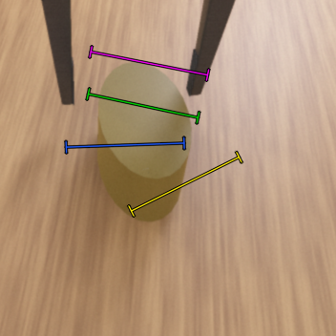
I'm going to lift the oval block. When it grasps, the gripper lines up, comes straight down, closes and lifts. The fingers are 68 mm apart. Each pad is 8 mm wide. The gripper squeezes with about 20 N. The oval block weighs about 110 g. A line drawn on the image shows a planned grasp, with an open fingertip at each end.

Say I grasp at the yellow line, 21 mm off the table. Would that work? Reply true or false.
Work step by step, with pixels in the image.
Open fingertips: [131, 210] and [239, 157]
Way in: clear.
The fingers overlap it by 16 mm from their tips.
They only catch its edge, so the first finger pushes it aside.
Answer: false
